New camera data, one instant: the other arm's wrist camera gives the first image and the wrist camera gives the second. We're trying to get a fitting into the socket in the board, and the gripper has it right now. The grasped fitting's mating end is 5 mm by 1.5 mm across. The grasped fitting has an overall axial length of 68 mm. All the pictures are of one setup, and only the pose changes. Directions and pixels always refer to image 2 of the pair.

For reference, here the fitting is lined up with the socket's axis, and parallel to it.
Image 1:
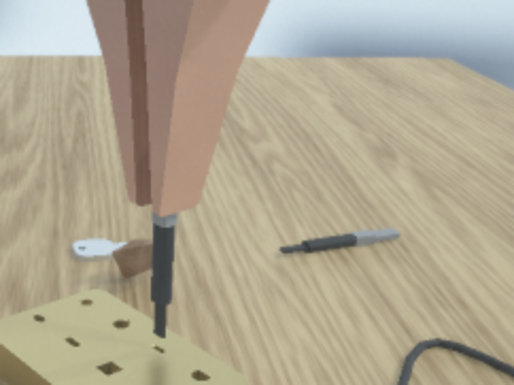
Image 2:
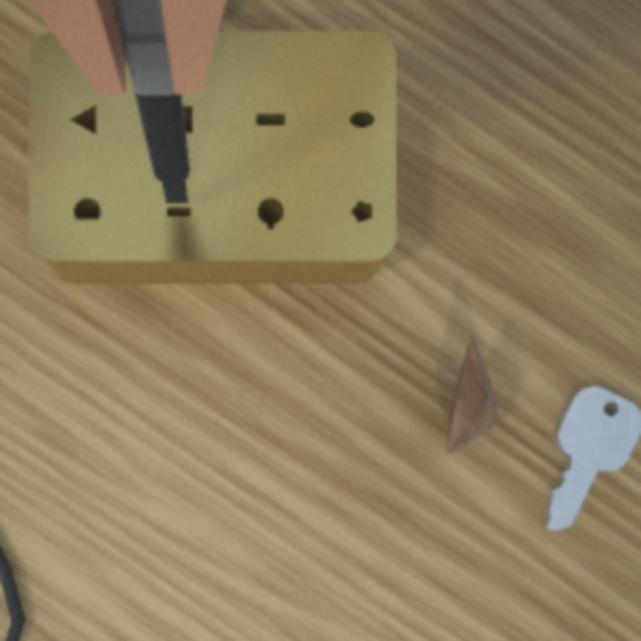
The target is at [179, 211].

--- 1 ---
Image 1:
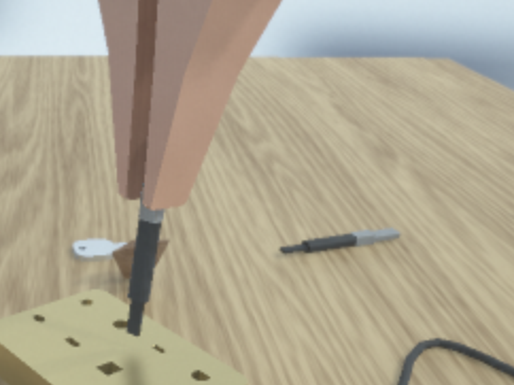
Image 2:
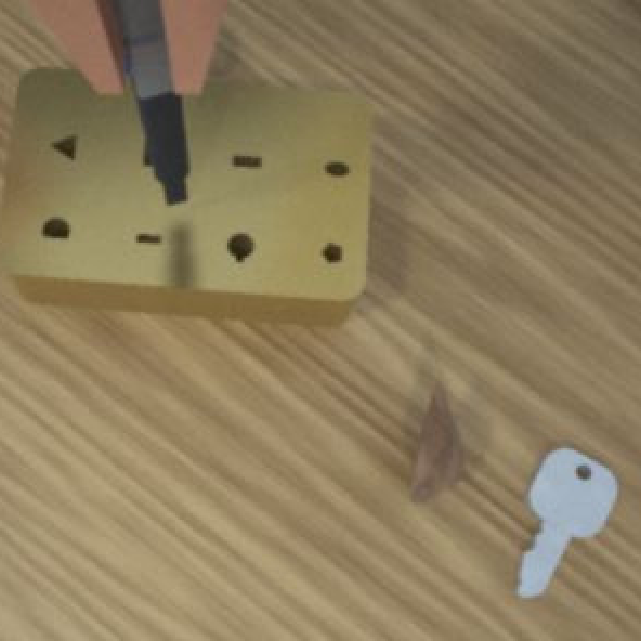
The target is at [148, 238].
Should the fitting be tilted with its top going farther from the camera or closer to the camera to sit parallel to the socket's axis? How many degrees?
farther, 8 deg

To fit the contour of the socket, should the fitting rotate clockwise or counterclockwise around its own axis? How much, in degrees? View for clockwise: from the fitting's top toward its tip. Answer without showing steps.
clockwise, 20 deg

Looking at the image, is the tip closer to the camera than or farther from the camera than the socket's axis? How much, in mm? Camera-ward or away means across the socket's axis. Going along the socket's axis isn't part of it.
farther, 5.1 mm

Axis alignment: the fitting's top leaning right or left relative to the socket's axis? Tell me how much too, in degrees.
left, 2 deg
